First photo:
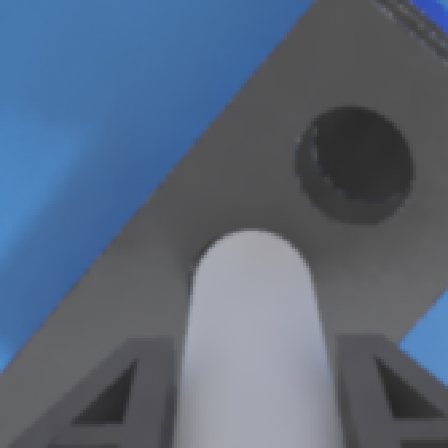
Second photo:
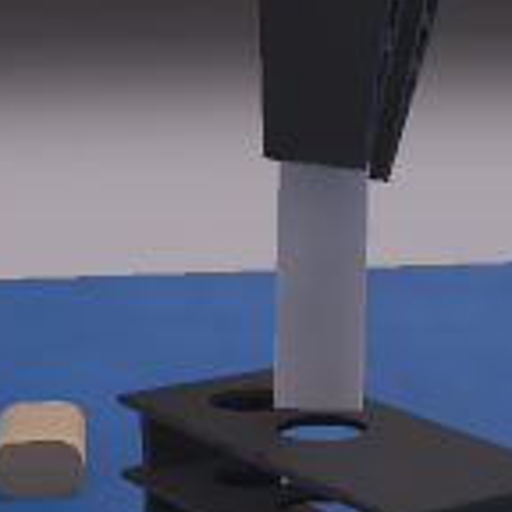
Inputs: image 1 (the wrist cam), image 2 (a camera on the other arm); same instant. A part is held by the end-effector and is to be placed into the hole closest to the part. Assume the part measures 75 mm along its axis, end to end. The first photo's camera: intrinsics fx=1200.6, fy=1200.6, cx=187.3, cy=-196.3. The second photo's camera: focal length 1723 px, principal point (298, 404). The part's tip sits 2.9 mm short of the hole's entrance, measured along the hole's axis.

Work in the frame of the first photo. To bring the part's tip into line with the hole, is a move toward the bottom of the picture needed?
yes
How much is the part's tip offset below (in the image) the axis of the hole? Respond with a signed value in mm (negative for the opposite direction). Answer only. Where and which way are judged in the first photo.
-1.1
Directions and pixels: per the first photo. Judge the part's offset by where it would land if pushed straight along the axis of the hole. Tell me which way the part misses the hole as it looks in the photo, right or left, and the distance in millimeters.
Right, 1.8 millimeters
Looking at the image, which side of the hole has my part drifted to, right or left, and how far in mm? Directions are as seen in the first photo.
Right, 1.8 mm
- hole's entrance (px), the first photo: (244, 293)
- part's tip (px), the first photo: (252, 292)
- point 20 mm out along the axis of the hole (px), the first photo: (205, 346)
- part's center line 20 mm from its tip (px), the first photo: (254, 344)
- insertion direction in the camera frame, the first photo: [0.27, 0.08, 0.96]
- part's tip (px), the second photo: (317, 407)
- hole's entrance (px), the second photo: (321, 427)
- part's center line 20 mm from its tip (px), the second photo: (320, 288)
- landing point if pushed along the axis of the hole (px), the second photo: (318, 424)
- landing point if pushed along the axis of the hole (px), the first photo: (257, 285)
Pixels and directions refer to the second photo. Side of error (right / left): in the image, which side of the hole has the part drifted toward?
Left
